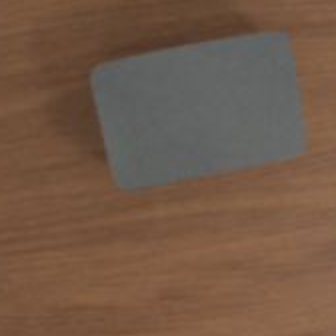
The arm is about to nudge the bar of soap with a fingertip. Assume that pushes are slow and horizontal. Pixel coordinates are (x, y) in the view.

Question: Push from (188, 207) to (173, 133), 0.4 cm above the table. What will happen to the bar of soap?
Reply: It slides, and turns clockwise by about 20° (seen from above).
